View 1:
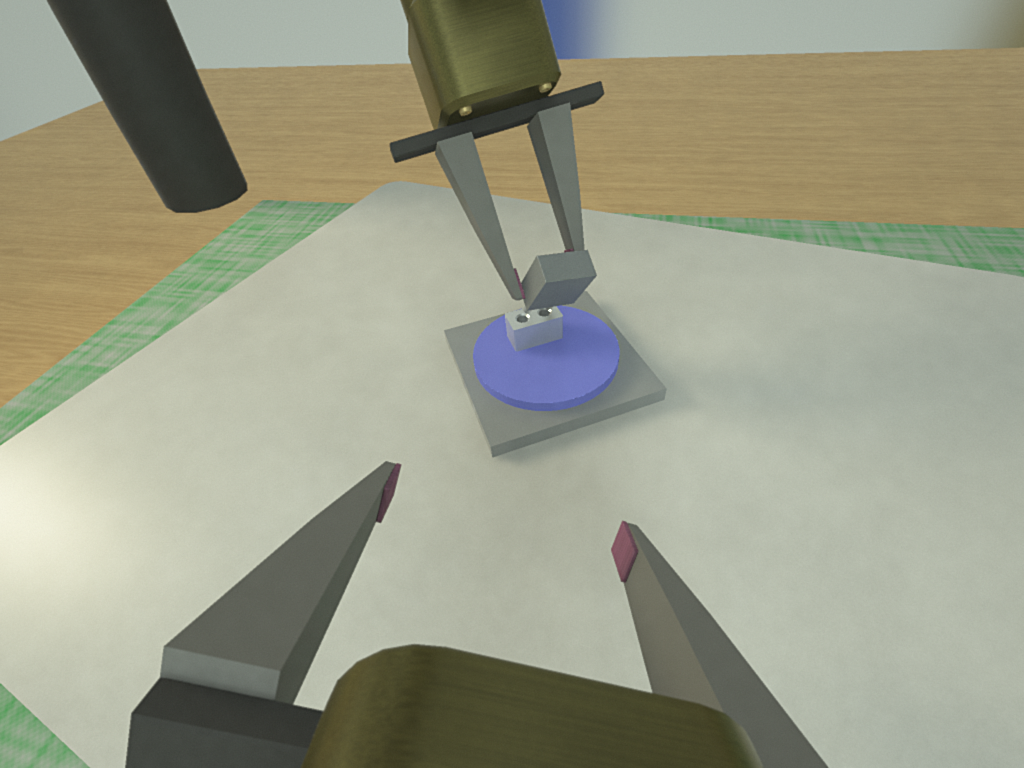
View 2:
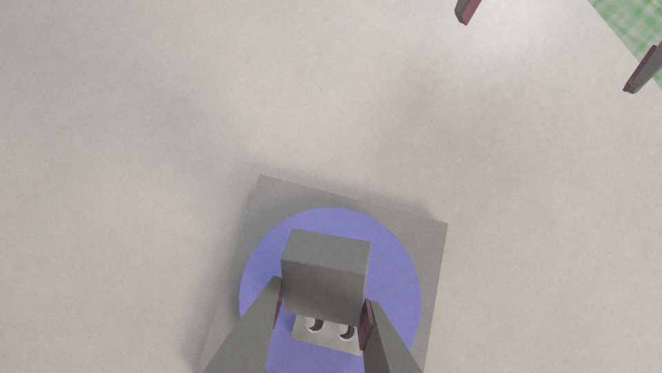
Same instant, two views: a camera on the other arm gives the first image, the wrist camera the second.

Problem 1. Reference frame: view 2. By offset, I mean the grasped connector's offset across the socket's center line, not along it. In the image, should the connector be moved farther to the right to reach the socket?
Yes
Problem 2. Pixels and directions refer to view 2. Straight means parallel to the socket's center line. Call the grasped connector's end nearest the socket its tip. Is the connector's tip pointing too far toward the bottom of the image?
Yes
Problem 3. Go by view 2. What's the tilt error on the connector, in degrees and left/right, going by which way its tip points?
2° right
